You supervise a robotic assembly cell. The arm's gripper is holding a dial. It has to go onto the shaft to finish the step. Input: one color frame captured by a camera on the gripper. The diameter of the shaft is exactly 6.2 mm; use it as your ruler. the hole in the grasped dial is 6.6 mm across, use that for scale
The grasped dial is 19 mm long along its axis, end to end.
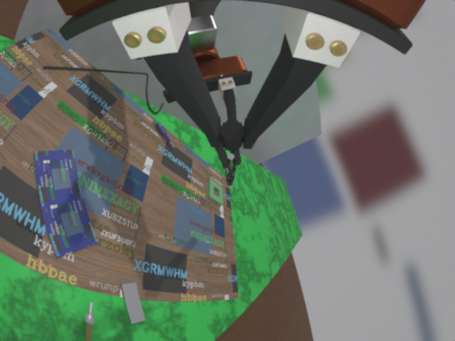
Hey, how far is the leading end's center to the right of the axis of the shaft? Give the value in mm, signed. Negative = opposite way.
0.0
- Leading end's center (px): [231, 141]
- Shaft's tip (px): [231, 156]
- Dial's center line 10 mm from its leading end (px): [232, 135]
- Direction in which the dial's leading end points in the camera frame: [0.00, 0.26, 0.97]
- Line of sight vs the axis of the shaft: 19.6°
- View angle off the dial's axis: 24.6°
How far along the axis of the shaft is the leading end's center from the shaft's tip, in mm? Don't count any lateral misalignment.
Can't tell exactly from this far: about 28 to 46 mm. A closer look would settle it.
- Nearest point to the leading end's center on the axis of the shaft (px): [231, 141]
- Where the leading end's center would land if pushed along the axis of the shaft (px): [231, 156]
